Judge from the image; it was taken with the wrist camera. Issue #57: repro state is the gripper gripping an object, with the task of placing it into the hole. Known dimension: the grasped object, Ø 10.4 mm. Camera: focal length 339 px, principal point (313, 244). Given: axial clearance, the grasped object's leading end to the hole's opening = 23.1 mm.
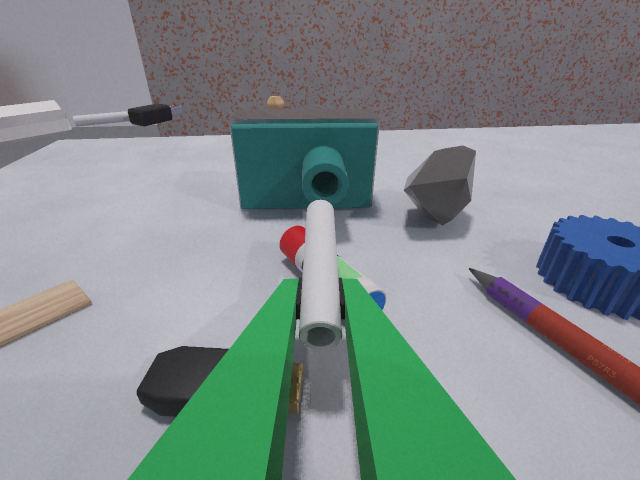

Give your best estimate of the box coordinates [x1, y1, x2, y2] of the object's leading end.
[306, 199, 333, 223]
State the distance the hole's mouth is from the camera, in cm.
15.1 cm
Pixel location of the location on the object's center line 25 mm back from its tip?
(320, 250)
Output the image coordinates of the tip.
(320, 211)
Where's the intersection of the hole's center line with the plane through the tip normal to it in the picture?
(328, 208)
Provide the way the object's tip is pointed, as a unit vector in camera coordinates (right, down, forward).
[0.02, -0.57, 0.82]
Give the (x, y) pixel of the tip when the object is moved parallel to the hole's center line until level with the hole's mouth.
(318, 188)
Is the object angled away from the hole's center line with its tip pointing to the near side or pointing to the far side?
Near side
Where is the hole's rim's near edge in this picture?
(324, 172)
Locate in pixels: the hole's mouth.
(325, 185)
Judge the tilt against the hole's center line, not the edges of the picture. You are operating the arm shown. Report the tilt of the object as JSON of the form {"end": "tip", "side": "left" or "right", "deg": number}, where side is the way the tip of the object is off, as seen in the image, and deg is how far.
{"end": "tip", "side": "right", "deg": 2}
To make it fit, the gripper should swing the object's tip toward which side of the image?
Left
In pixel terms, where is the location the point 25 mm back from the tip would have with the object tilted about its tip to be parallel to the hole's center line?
(323, 246)
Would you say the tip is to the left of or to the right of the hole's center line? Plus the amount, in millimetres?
3.2 mm left
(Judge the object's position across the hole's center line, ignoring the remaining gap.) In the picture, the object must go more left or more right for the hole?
More right
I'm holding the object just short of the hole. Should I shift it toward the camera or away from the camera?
I should shift it toward the camera.
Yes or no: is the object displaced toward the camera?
No
